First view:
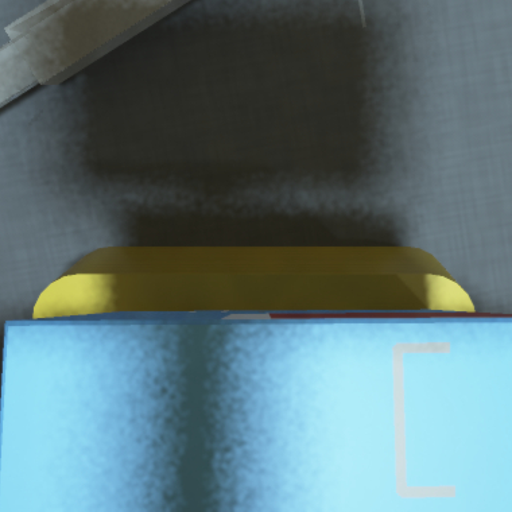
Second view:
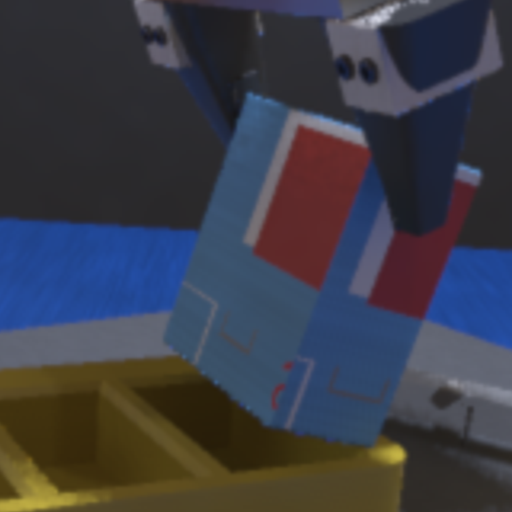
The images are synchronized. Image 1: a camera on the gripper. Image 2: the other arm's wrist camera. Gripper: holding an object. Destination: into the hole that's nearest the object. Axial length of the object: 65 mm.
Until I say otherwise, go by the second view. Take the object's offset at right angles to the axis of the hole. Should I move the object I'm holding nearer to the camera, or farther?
I should move it nearer.
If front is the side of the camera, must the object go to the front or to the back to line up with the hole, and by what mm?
To the front, 3.5 mm.
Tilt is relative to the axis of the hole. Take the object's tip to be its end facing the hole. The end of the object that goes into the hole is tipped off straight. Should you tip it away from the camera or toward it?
away
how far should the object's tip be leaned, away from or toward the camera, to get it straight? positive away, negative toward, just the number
+6°
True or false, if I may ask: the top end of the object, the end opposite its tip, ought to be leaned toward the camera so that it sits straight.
True
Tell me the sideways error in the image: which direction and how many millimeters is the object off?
Right, 5.6 mm
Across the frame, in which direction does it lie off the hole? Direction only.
right
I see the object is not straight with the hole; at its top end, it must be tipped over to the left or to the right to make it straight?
It must be tipped to the left.
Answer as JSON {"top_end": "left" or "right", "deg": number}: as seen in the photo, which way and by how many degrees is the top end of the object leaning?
{"top_end": "right", "deg": 15}
